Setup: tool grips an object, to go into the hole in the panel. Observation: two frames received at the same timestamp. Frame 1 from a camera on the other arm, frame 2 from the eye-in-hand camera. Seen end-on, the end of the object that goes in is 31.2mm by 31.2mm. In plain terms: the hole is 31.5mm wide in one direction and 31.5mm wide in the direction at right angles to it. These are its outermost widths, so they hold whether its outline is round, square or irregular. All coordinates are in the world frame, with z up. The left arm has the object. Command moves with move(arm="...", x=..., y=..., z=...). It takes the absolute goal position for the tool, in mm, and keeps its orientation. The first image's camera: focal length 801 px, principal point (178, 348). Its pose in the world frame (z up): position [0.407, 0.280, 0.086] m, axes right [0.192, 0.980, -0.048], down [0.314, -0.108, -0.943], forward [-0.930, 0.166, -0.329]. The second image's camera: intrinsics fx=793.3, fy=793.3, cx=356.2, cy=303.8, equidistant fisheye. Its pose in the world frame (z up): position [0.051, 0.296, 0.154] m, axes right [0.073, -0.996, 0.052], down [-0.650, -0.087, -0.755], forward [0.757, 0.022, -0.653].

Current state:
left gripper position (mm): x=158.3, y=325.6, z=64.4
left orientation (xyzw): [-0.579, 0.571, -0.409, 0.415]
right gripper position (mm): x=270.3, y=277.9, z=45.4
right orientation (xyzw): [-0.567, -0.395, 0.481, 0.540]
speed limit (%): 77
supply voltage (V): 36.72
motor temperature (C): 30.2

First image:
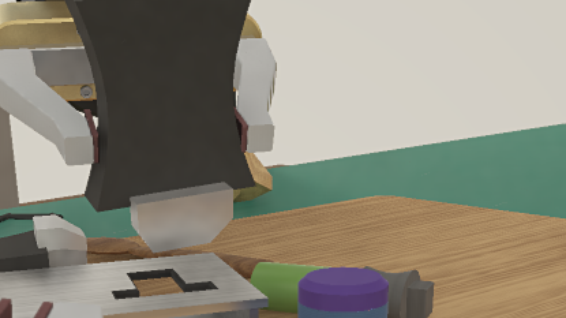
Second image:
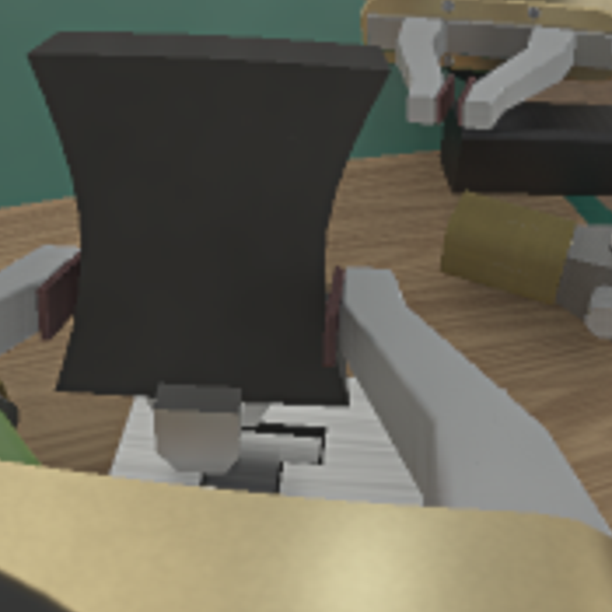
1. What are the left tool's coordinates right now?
x=158.3, y=325.6, z=64.4
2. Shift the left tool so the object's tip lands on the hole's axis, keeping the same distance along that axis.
move(arm="left", x=159.6, y=319.6, z=64.4)
